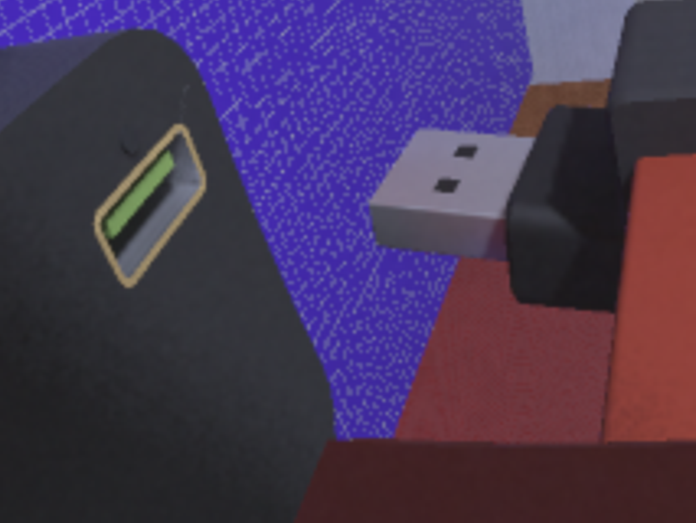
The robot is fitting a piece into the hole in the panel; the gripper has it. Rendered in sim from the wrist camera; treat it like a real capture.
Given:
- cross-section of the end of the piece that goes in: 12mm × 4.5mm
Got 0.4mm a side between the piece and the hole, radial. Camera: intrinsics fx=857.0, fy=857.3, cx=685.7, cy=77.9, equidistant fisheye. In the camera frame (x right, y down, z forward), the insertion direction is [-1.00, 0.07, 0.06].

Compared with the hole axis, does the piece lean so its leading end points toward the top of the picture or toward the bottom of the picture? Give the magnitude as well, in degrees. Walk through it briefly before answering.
Leading end at [396, 184]
10 mm back along its center line: [509, 195]
If it were straight, that would be at [508, 179]
The difference has a component of 16.5 px toward the bottom of the picture
At about 12.18 px/mm, that's 16.5 / 12.18 = 1.4 mm
Its rear end leans asin(1.4 / 10) = 8° that way, so its leading end points toward the top of the picture
So: up, 8 deg
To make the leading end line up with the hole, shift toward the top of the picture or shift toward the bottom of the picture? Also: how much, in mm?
down, 0.8 mm
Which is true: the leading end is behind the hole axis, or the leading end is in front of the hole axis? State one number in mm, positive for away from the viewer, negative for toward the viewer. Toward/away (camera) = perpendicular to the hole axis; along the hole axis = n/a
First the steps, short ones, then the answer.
Leading end at [396, 184], hole at [154, 201]
Gap along the axis ≈ 14.4 mm
Pushed straight in, it lands at [255, 189]
Its miss has a component of 101.7 px away from the viewer
Scale that way ≈ 6.71 px/mm
Offset = 101.7 / 6.71 = 15.2 mm
So: 15.2
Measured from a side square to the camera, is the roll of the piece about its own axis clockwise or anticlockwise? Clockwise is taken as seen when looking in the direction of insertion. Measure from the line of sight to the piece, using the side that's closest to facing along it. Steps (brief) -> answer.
Across its leading end, its midline runs from [393, 161] to [400, 206]
Square to the camera, that would run from [399, 158] to [394, 210]
So it's rolled about 35° anticlockwise
So: anticlockwise
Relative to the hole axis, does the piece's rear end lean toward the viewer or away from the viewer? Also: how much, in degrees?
away, 1 deg
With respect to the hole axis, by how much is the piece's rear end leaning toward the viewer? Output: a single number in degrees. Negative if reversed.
-1
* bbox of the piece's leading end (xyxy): [366, 126, 423, 247]
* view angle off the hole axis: 51 deg
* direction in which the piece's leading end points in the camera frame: [-1.00, -0.06, 0.06]
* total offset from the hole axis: 15.2 mm
